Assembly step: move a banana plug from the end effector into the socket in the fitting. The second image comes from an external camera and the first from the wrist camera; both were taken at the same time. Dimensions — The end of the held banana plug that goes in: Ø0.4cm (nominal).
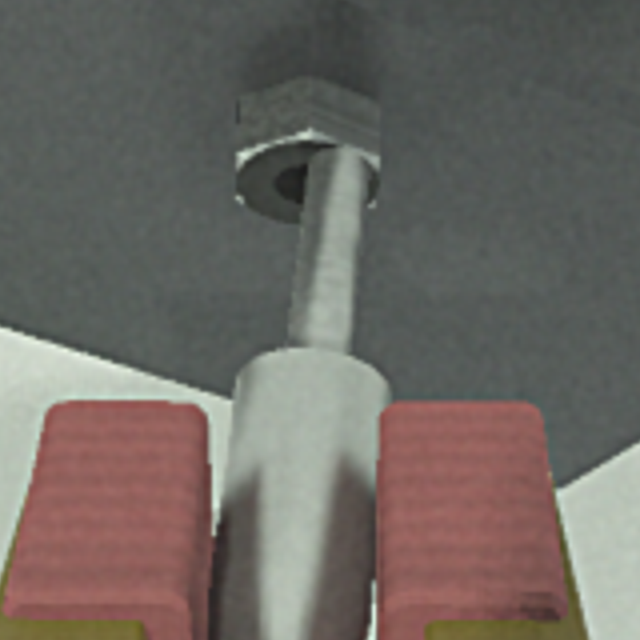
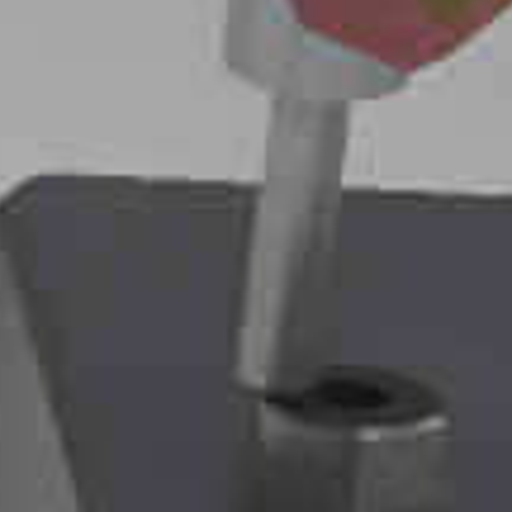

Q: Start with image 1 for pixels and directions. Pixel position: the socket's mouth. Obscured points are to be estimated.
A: (307, 184)

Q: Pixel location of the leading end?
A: (340, 160)

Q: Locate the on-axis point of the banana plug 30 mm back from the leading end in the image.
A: (293, 565)

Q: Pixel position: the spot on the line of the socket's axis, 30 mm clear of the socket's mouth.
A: (301, 596)

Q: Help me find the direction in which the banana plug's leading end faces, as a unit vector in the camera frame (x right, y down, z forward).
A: [0.10, -0.87, 0.49]

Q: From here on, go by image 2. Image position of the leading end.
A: (275, 386)

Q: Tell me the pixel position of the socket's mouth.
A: (348, 395)

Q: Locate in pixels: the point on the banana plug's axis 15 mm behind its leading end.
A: (308, 118)

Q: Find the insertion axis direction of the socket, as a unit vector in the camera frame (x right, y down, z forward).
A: [-0.06, 0.94, 0.34]

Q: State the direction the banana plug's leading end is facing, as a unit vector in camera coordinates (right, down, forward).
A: [-0.06, 0.90, 0.43]

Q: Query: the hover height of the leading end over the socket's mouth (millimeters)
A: 0.3 mm

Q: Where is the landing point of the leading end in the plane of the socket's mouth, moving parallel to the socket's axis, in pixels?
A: (274, 391)

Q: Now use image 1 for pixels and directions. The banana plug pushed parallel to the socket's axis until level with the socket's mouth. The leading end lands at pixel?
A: (340, 156)

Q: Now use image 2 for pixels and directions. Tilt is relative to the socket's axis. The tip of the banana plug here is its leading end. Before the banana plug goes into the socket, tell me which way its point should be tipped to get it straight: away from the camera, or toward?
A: Toward

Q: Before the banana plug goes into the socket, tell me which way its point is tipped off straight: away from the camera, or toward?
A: Away

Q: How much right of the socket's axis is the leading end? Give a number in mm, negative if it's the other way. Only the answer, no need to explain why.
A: -3.7

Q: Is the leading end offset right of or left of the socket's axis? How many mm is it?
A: Left, 3.7 mm
